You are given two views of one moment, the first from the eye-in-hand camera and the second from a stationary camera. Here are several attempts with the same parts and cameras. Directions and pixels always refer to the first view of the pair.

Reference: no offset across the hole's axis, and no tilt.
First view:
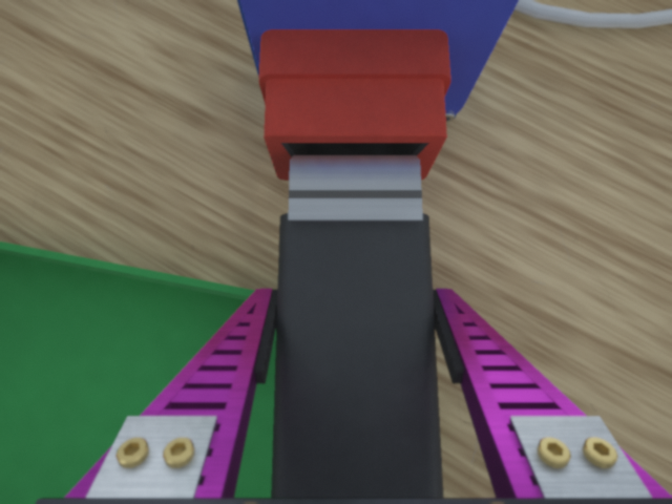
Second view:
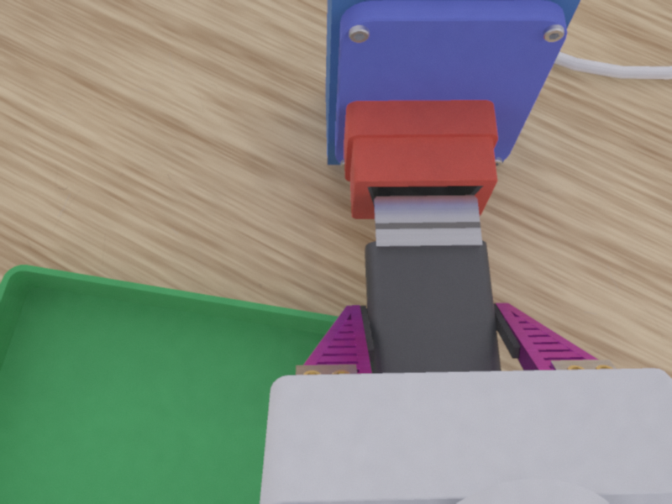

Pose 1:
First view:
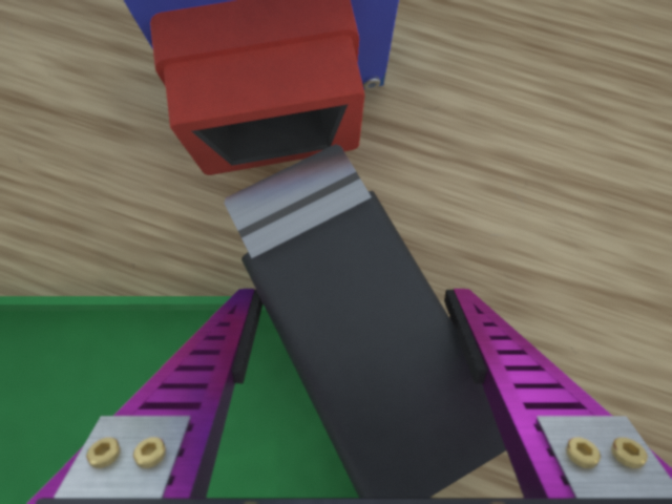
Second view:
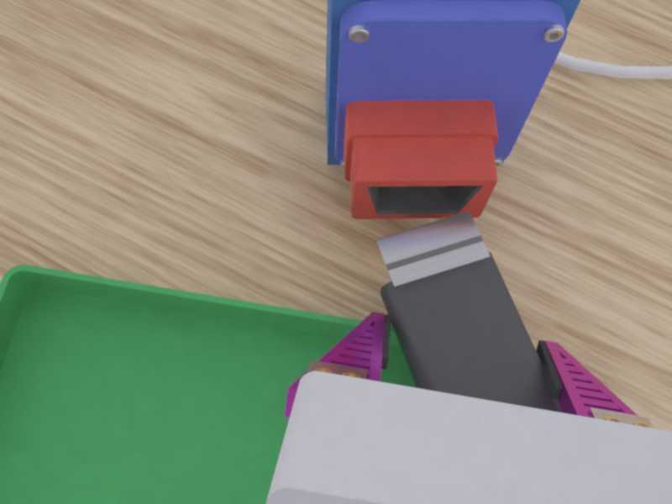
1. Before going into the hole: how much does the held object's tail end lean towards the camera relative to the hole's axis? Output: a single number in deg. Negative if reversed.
2
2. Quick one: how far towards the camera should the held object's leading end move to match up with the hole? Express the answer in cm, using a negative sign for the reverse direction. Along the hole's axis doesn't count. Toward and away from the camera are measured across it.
1.0
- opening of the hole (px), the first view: [276, 139]
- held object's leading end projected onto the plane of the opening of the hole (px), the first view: [280, 154]

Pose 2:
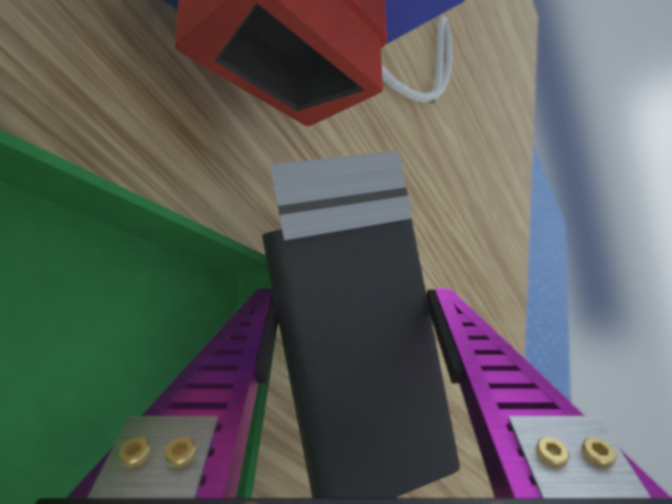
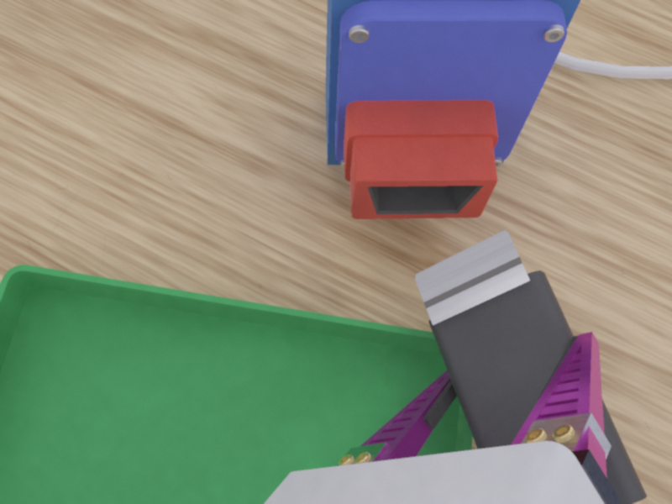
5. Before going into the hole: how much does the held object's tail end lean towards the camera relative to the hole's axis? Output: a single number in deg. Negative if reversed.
-13
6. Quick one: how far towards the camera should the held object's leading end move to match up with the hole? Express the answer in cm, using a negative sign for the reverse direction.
1.0
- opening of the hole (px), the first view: [287, 71]
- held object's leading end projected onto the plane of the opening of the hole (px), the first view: [325, 95]

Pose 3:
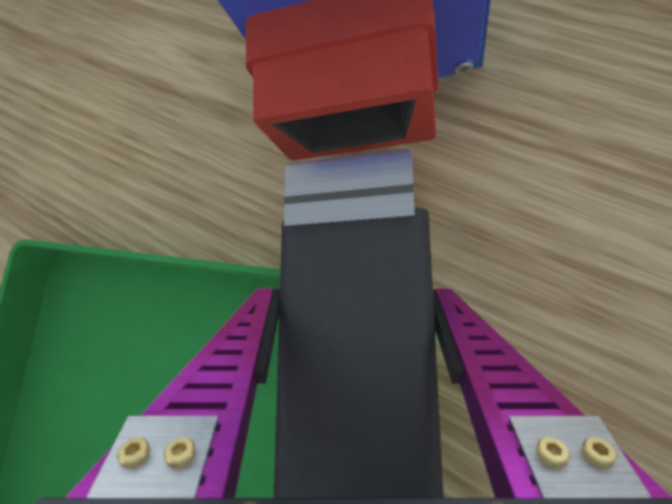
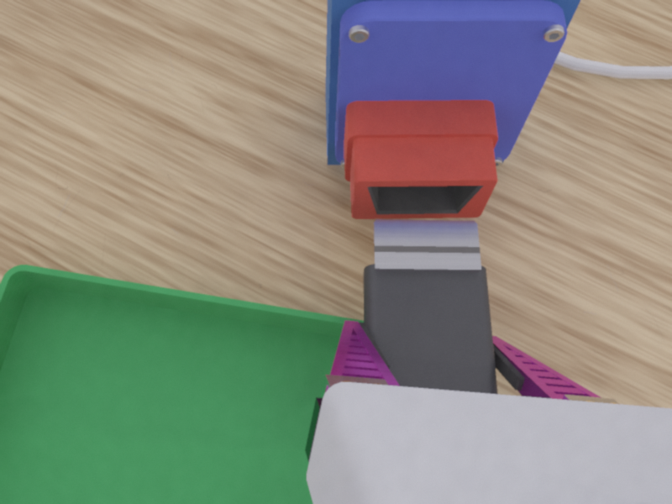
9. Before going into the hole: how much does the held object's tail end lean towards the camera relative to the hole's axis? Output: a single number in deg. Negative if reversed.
2
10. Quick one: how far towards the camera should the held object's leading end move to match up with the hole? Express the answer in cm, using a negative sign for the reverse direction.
0.3
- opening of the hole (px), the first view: [349, 130]
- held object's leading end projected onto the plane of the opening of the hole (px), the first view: [351, 135]

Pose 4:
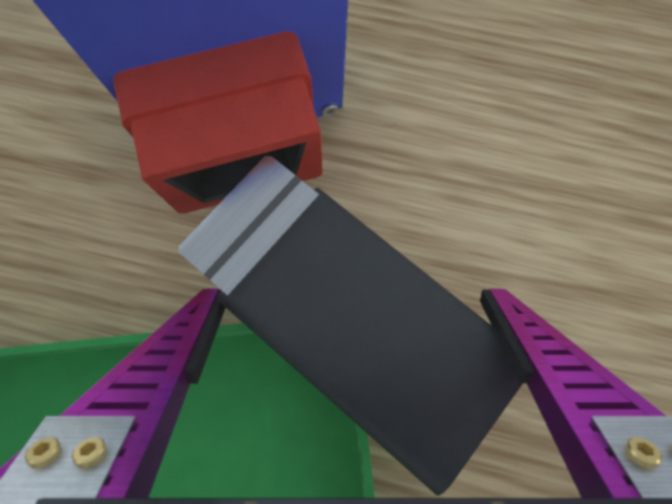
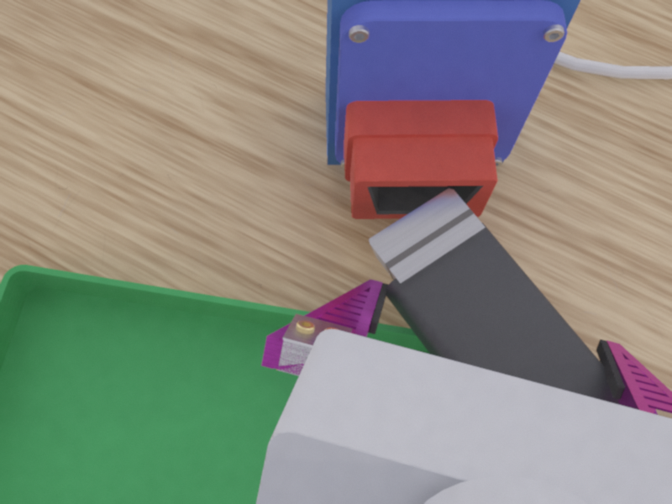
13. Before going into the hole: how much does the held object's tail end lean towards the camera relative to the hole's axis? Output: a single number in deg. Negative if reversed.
5
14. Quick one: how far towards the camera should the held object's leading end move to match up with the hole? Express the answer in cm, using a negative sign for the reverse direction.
0.0
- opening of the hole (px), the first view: [243, 177]
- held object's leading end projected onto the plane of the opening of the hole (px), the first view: [223, 181]

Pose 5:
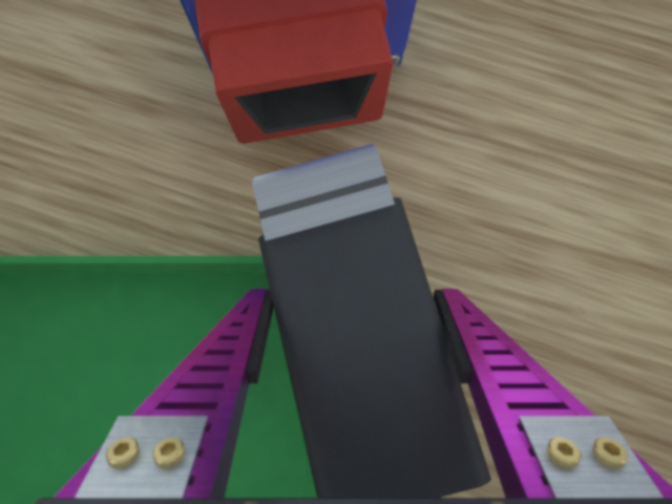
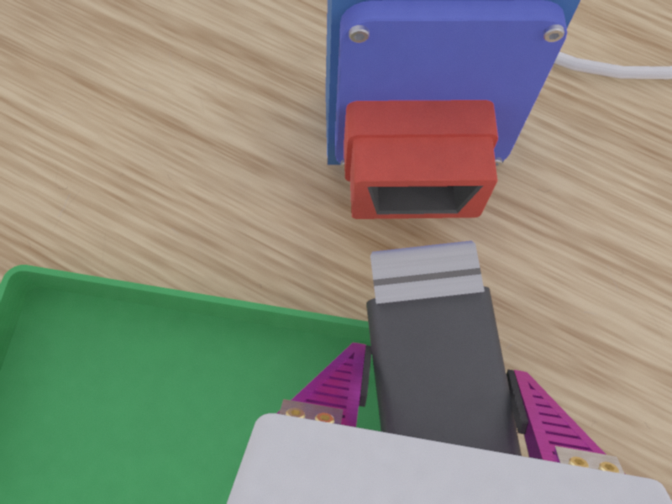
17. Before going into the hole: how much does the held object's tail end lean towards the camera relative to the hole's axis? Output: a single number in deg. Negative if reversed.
1
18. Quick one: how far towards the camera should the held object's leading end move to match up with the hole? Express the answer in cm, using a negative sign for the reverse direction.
0.3
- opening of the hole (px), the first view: [308, 107]
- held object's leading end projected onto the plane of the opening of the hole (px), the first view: [305, 112]
